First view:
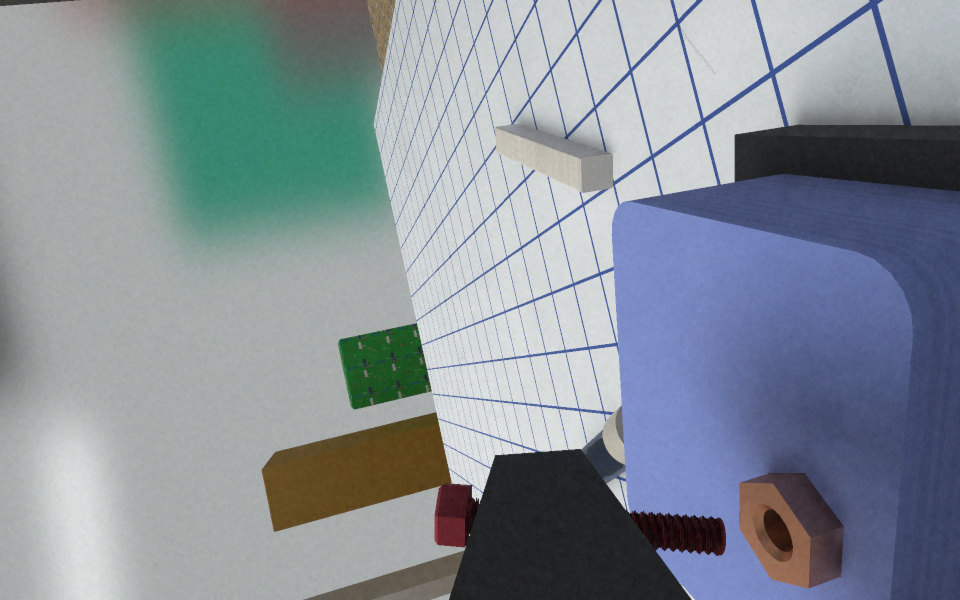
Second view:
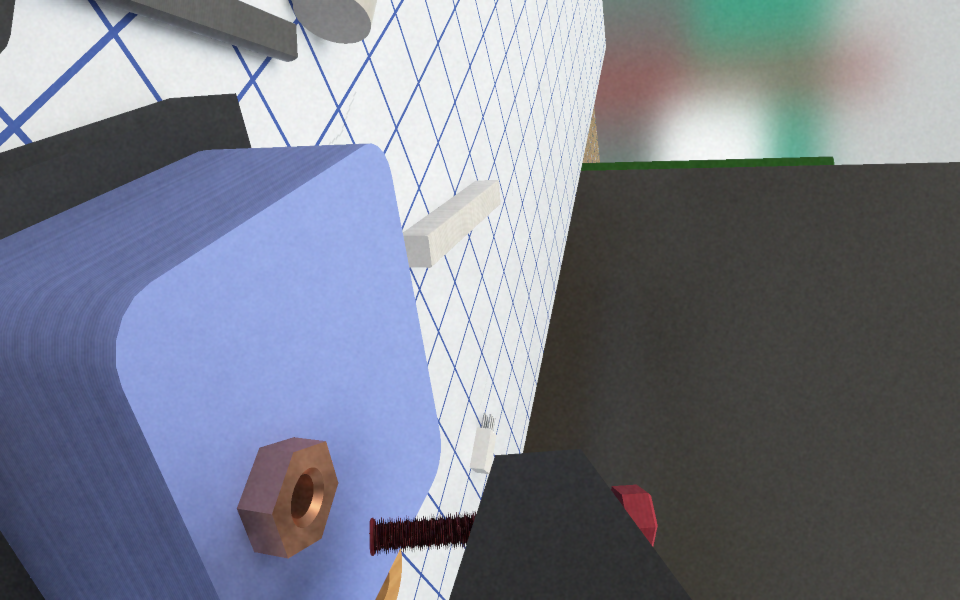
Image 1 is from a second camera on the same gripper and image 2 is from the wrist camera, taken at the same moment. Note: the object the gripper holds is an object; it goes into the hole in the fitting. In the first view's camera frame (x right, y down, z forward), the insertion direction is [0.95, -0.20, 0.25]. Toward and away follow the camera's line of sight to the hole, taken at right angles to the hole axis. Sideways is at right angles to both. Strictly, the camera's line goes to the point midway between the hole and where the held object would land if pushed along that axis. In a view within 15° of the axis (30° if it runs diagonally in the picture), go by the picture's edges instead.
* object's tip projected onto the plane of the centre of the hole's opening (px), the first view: [781, 516]
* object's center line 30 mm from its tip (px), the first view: [496, 517]
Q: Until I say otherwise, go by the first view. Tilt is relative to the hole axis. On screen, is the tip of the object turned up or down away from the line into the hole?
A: down
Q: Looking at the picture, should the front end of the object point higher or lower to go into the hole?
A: higher
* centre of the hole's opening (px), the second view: [308, 497]
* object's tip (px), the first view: [721, 536]
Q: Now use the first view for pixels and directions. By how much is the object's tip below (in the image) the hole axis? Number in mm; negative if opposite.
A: -1.5
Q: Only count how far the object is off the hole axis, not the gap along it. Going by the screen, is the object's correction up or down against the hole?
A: The correction is down on the screen.
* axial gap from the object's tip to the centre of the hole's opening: 9.5 mm
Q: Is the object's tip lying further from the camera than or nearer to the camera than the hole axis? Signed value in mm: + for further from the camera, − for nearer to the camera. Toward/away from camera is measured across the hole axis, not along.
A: -3.8
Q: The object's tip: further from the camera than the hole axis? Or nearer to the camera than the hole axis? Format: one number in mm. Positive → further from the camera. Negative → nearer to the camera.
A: -3.8
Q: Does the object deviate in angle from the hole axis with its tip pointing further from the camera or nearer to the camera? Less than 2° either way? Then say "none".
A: nearer
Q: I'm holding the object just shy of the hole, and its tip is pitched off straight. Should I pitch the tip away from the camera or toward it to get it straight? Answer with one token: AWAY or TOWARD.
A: AWAY
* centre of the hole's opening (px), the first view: [771, 532]
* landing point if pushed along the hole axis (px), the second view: [308, 526]
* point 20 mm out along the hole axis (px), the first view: [645, 575]
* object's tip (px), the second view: [370, 536]
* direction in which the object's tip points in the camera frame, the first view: [0.99, 0.05, -0.10]
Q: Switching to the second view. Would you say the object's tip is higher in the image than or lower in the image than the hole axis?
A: lower
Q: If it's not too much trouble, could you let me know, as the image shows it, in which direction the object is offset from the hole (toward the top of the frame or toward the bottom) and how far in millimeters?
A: Toward the bottom of the frame, 3.7 mm
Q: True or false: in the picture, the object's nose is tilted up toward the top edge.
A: False
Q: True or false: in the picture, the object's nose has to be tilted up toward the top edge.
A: True
